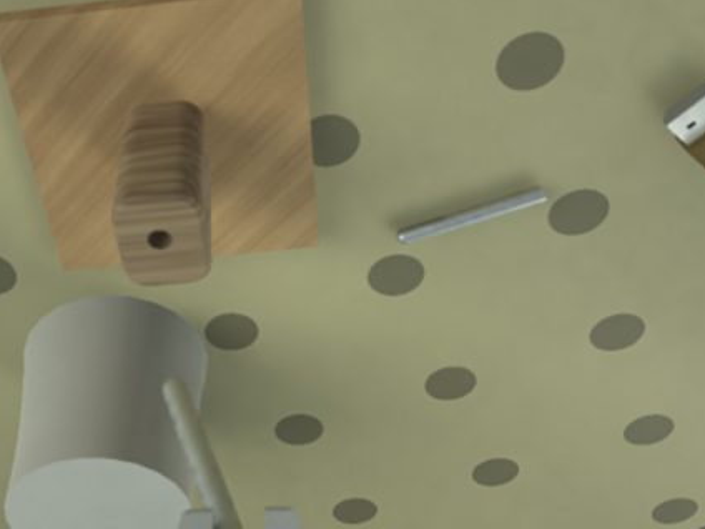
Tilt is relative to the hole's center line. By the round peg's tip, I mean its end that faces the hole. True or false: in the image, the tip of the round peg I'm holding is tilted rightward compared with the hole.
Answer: False
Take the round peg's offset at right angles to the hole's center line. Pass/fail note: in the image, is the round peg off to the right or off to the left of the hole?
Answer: Off to the right
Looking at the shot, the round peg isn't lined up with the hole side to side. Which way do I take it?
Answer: Left
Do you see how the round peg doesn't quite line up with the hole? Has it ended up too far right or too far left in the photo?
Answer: It's ended up too far right.
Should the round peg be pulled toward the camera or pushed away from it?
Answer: pushed
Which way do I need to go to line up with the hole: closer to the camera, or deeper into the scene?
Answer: Deeper into the scene.
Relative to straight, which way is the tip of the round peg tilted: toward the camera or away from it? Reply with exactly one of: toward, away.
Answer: away
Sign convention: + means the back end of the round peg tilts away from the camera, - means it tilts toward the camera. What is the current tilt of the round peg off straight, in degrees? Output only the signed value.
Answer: -2
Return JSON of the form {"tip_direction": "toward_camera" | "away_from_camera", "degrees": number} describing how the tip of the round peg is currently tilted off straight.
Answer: {"tip_direction": "away_from_camera", "degrees": 2}
